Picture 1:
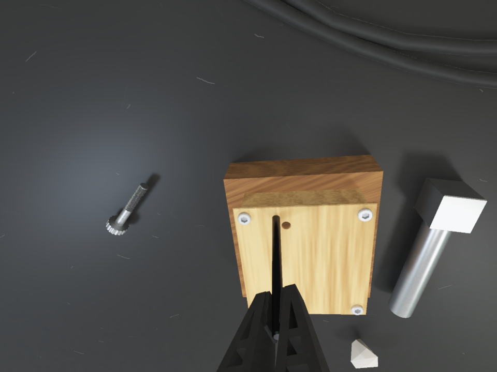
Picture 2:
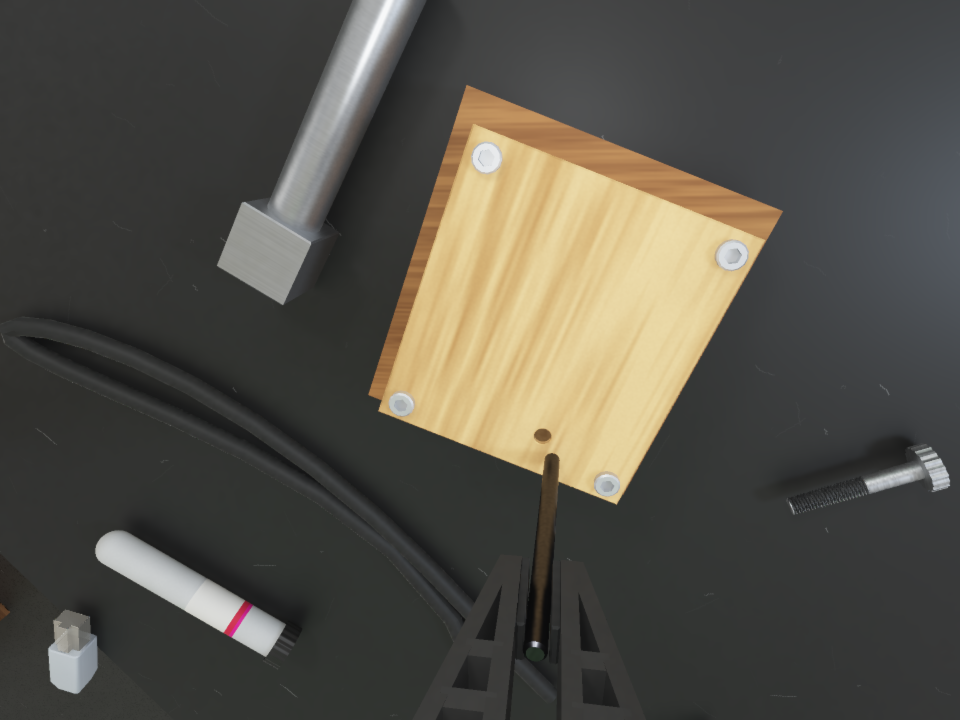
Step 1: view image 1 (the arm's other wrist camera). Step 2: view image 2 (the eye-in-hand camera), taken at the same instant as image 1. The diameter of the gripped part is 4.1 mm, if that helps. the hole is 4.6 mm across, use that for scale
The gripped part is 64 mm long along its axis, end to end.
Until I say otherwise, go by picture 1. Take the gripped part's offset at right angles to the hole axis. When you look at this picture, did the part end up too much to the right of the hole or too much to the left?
left

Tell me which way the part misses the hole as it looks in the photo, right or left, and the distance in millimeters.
Left, 5.2 millimeters

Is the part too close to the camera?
Yes.

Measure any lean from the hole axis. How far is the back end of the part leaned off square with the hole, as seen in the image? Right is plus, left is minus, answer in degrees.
2°

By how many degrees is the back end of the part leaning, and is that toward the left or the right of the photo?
2°, toward the right.

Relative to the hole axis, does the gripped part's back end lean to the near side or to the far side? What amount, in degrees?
1 degree to the far side

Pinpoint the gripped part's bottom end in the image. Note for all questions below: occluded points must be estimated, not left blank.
[276, 217]

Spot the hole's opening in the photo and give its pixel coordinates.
[286, 225]

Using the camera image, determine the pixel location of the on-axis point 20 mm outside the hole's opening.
[286, 251]

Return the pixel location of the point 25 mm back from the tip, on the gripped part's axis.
[276, 251]

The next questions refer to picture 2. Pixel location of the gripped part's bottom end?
[552, 458]

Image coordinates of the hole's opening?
[542, 436]

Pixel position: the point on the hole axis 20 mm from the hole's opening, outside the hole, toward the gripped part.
[539, 478]

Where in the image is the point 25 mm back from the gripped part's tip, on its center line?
[547, 513]

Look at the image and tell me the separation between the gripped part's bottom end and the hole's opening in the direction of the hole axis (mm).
0.2

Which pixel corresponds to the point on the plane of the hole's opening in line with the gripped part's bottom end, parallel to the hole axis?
[552, 458]

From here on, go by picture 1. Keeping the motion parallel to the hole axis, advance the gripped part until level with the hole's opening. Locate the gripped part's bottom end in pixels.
[276, 217]

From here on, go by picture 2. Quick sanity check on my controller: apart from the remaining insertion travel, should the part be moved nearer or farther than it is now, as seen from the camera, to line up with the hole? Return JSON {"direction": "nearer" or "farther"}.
{"direction": "nearer"}

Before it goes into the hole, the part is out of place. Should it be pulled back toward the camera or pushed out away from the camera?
Pulled back

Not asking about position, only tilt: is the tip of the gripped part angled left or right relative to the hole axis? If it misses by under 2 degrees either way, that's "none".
none
